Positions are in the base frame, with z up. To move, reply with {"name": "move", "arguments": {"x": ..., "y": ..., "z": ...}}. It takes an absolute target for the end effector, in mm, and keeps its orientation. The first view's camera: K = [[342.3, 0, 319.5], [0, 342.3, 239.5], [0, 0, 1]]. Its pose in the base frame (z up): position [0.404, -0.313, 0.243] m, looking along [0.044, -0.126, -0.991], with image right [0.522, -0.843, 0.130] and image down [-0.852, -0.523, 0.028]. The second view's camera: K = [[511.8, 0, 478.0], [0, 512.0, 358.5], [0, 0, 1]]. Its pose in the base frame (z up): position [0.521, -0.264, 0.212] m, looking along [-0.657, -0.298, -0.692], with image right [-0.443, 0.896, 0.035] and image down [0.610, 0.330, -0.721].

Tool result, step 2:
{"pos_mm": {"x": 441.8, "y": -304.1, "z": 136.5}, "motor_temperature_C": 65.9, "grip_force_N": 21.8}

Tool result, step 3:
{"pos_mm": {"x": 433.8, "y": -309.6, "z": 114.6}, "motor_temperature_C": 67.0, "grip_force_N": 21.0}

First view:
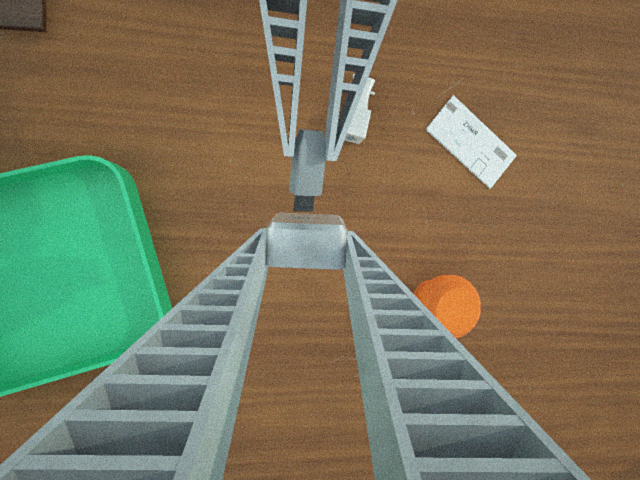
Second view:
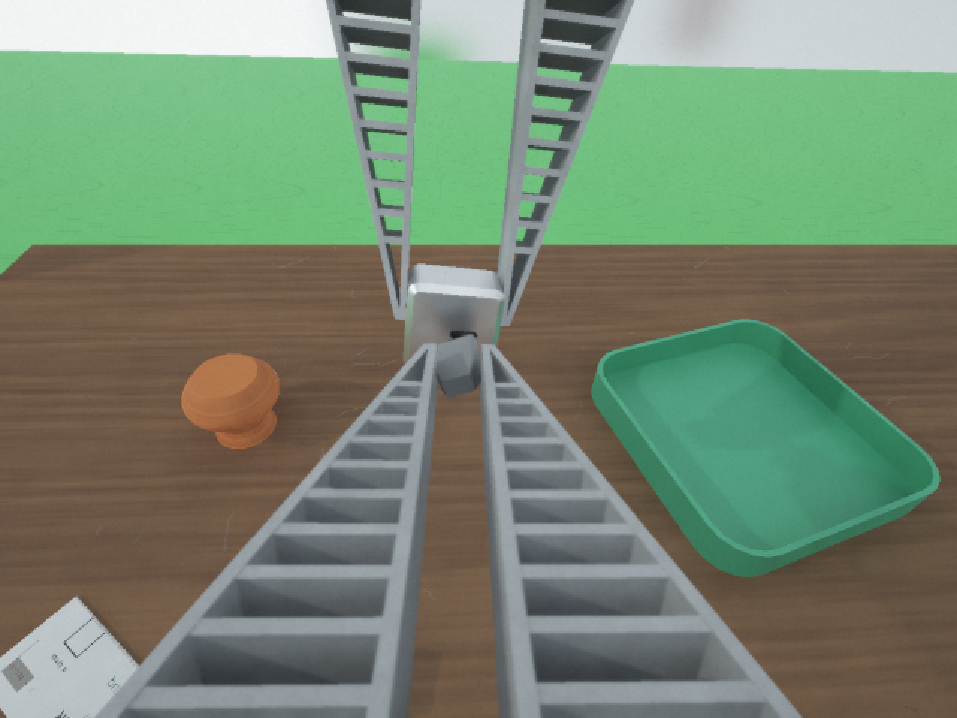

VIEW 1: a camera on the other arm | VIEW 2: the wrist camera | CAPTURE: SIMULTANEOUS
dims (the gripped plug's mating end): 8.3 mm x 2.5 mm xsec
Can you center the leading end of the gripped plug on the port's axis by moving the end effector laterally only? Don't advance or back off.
{"name": "move", "arguments": {"x": 433.0, "y": -308.3, "z": 114.8}}
